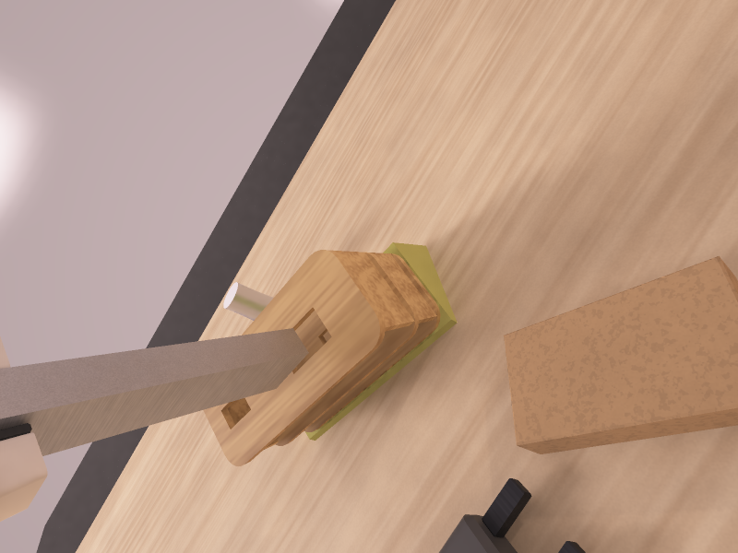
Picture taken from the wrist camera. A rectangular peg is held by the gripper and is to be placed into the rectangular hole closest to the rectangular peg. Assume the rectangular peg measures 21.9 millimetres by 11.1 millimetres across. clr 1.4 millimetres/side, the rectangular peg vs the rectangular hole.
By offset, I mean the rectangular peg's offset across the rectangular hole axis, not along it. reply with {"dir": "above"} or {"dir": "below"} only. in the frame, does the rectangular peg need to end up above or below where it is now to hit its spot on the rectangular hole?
{"dir": "above"}
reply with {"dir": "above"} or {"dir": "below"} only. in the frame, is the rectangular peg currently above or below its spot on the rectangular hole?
{"dir": "below"}
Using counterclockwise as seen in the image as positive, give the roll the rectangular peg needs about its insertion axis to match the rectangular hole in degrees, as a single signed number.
-3
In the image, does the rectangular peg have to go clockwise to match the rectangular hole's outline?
Yes.
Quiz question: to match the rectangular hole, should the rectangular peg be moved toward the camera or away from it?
Toward it
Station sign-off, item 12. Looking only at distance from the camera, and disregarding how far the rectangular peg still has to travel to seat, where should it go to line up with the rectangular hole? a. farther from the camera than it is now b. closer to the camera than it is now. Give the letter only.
b
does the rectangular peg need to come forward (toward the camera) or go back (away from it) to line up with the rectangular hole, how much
forward, 2 mm
